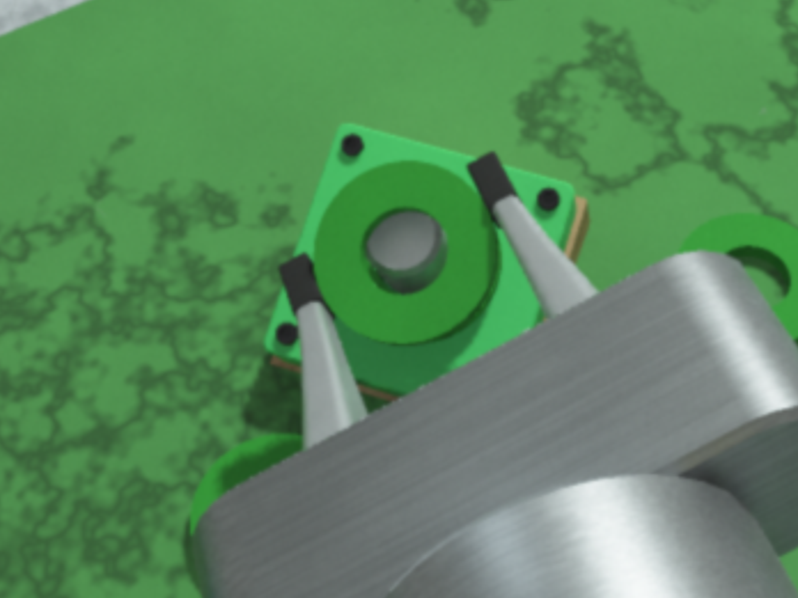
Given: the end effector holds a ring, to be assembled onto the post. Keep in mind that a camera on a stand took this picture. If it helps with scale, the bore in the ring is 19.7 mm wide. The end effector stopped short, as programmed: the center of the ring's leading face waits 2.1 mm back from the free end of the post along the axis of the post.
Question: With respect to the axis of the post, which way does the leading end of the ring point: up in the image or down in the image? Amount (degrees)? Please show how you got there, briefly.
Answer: Leading end at [408, 255]
10 mm back along its center line: [399, 246]
If it were straight, that would be at [401, 245]
The difference has a component of 1.0 px down in the image
At about 4.52 px/mm, that's 1.0 / 4.52 = 0.2 mm
Its back end leans asin(0.2 / 10) = 1° that way, so its leading end points up in the image
=> Up, 1°
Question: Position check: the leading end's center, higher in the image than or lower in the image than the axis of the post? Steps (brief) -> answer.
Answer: Leading end at [408, 255], post at [400, 235]
Gap along the axis ≈ 2.1 mm
Pushed straight on, it lands at [410, 257]
Its miss has a component of 21.9 px down in the image
Scale that way ≈ 4.35 px/mm
Offset = 21.9 / 4.35 = 5.0 mm
=> Lower
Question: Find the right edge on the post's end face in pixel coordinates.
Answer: [434, 234]
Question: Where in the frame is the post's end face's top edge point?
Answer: [400, 202]
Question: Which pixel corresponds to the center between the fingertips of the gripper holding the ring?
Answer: [391, 218]
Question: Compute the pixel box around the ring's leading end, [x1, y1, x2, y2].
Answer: [319, 167, 499, 346]
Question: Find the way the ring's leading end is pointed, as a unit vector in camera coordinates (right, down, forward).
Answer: [0.17, 0.23, 0.96]
